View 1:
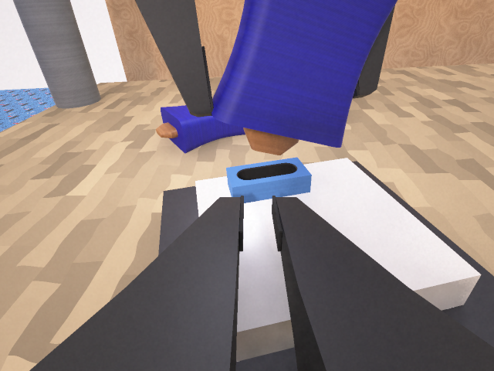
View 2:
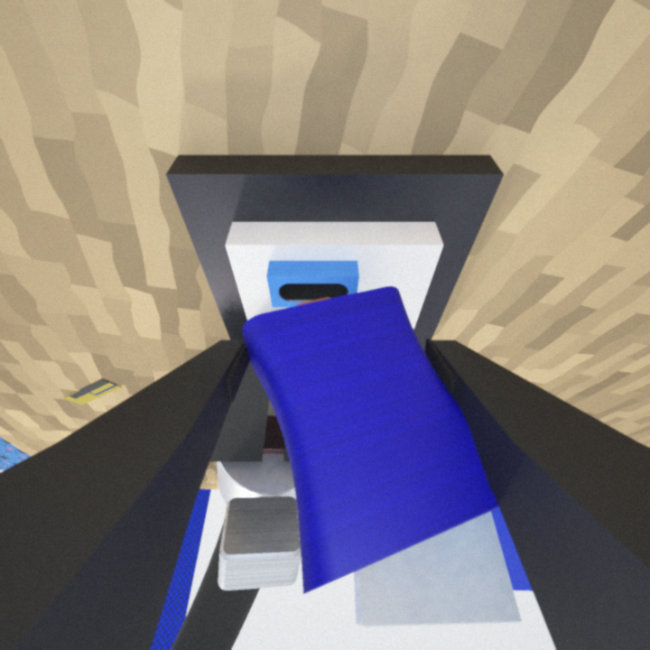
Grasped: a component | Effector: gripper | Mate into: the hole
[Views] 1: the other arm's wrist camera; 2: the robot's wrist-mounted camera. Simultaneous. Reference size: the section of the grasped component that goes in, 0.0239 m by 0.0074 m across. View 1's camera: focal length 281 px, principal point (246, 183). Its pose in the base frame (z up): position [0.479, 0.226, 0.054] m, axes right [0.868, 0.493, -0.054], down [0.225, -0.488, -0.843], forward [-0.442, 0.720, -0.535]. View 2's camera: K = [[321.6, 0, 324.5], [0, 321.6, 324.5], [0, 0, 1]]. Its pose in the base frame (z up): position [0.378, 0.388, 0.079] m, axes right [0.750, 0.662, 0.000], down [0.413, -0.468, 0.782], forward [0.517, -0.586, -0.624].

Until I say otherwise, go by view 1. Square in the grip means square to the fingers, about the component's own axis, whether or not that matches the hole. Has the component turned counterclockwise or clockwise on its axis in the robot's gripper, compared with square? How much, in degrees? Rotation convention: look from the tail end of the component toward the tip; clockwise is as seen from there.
3° clockwise
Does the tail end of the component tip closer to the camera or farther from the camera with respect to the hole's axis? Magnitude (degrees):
6° farther
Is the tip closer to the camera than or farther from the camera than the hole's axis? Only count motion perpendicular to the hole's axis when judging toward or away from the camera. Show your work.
View 1: tip at (266, 151), hole at (267, 171)
View 2: tip at (313, 304), hole at (313, 292)
Let g be the gap along the axis, d the offset away from view 1's camera, and s the offset to the right in view 1
s ≈ -0.3 mm
In view 1 it looks 8.3 mm out along the axis: 0.87 g + 0.5 d = 8.3
In view 2 it looks 4.0 mm out along the axis: 0.72 g - 0.68 d + 0.14 s = 4.0
Solving: g = 8.1 mm, d = 2.6 mm
Answer: farther
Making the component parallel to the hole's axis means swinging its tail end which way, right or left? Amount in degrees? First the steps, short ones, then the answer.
Tip at (266, 151)
50 mm back along its center line: (310, 17)
If it were straight, that would be at (263, 11)
The difference has a component of 47.7 px right
At about 3.05 px/mm, that's 47.7 / 3.05 = 15.6 mm
Its tail end leans asin(15.6 / 50) = 18° that way, so its tip points left
Answer: 18° left
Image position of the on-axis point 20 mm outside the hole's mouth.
(266, 126)
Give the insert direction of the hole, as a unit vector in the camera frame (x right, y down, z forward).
[0.05, 0.84, 0.53]
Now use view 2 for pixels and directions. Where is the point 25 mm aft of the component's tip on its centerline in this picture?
(338, 360)
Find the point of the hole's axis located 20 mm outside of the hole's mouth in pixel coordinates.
(312, 335)
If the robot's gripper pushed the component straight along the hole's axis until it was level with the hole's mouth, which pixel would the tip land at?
(314, 287)
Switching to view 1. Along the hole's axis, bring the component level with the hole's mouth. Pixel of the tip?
(266, 168)
